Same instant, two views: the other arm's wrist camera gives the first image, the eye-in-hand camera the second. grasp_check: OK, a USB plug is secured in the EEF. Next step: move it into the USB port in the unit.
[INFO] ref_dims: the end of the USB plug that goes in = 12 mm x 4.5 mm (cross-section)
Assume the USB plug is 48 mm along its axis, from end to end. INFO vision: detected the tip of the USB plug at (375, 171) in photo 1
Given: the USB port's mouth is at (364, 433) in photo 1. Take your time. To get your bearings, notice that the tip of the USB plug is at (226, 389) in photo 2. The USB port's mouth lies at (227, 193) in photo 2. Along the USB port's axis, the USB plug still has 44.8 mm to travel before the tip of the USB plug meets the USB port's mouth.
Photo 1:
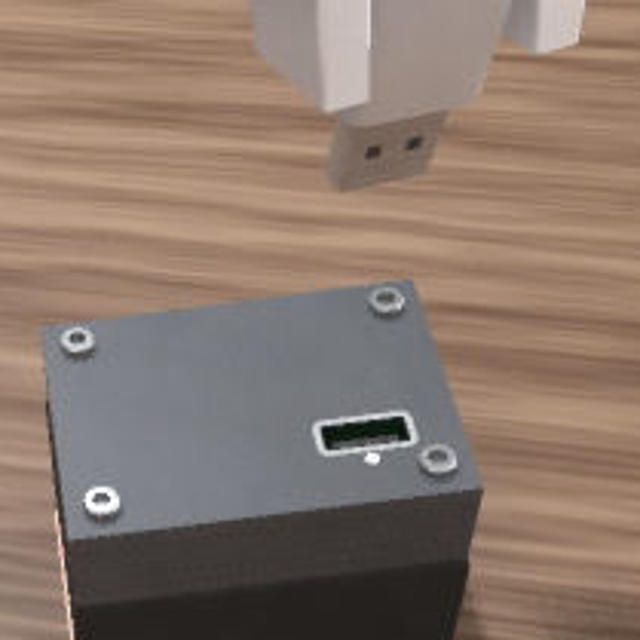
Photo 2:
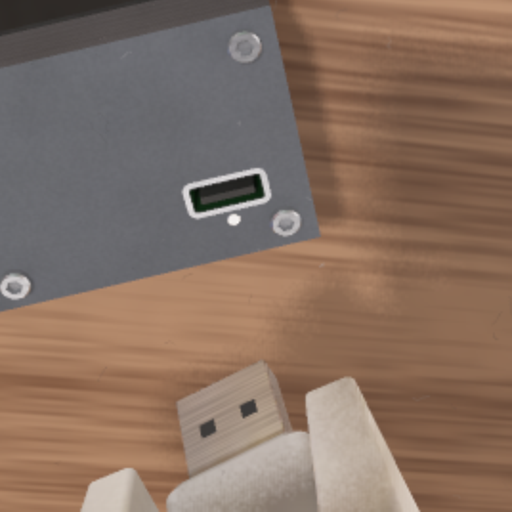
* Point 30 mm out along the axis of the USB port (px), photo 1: (386, 270)
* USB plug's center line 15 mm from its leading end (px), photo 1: (405, 69)
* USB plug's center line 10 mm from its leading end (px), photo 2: (243, 461)
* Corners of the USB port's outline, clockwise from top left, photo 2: (187, 189), (259, 172), (265, 197), (194, 213)
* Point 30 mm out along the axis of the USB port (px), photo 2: (240, 309)
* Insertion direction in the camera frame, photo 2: [-0.09, -0.39, 0.92]
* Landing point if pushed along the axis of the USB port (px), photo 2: (210, 192)
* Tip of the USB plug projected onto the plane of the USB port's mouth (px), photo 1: (344, 431)
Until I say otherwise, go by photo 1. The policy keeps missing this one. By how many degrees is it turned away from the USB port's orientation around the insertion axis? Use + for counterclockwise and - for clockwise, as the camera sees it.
12.3°
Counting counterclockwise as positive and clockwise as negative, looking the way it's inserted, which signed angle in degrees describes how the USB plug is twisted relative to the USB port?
12.3°
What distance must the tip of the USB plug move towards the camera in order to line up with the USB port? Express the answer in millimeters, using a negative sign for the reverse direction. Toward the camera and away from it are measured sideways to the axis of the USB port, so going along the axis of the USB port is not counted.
0.1
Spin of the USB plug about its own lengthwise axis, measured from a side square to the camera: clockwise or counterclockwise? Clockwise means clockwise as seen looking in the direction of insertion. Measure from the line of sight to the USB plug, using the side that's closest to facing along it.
Counterclockwise
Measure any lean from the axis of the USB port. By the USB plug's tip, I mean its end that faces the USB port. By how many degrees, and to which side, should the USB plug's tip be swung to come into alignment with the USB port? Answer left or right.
8.0 degrees, right
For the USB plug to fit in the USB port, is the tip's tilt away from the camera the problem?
Yes
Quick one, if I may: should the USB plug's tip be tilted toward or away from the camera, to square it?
Toward
